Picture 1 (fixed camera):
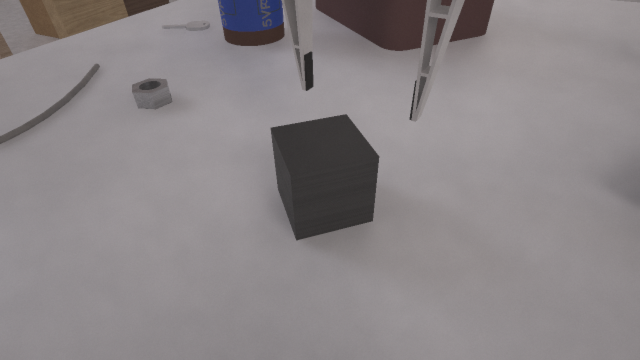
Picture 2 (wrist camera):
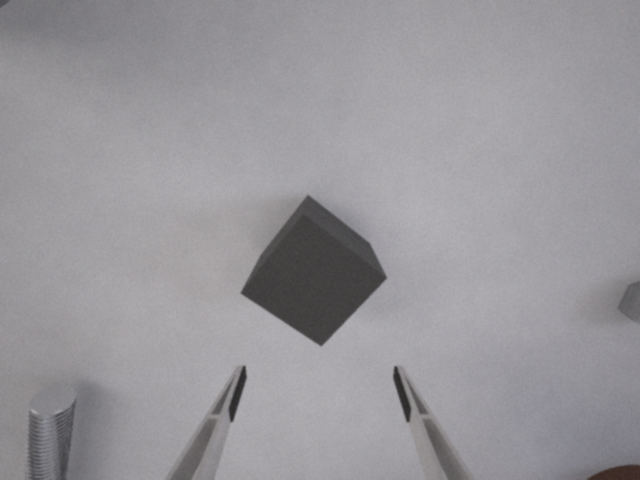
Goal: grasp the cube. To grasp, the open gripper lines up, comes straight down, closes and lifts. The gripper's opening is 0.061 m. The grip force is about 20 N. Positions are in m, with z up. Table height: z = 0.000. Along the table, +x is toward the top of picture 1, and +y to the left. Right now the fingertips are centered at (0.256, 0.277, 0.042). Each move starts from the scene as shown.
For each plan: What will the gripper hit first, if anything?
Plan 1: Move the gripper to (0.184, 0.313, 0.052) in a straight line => Nothing
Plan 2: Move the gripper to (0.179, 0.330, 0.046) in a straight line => Nothing
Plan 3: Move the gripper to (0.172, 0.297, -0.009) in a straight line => The cube
